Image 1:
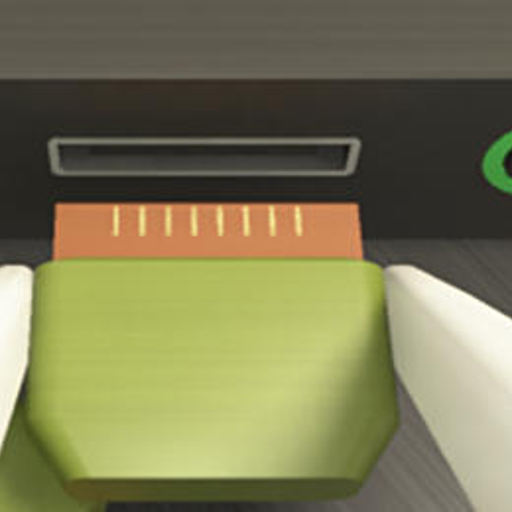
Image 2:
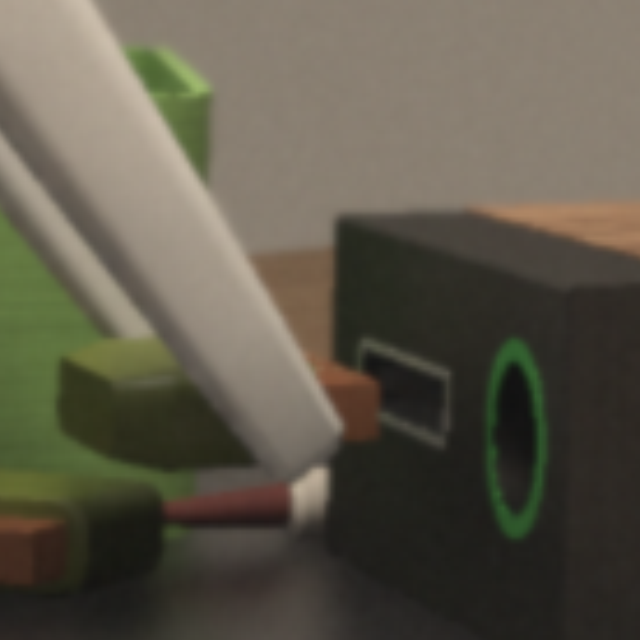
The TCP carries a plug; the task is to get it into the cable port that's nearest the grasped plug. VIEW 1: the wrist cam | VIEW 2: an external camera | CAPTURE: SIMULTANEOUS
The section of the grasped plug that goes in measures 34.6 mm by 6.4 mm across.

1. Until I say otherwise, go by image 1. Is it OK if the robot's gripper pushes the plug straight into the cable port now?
Yes. It's lined up and straight, so push it straight in.

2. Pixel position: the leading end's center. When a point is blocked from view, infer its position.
(205, 215)

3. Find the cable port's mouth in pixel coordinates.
(203, 157)

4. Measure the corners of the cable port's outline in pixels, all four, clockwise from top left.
(56, 143), (352, 143), (345, 170), (60, 170)

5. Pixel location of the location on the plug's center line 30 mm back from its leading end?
(212, 481)

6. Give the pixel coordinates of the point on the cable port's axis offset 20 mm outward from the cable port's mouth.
(207, 315)

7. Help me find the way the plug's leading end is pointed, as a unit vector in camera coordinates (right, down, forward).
[0.00, -0.80, 0.60]

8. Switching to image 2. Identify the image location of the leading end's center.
(339, 392)

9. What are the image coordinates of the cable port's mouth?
(402, 391)

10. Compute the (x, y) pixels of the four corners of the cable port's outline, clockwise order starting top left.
(363, 345), (445, 378), (443, 439), (361, 402)

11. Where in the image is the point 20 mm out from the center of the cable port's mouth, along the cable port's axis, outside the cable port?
(239, 399)

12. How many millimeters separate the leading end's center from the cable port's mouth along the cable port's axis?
7.8 mm

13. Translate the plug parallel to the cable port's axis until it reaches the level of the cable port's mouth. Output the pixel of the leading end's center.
(402, 389)

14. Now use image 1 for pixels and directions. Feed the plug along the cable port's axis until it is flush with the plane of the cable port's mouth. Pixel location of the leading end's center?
(204, 156)
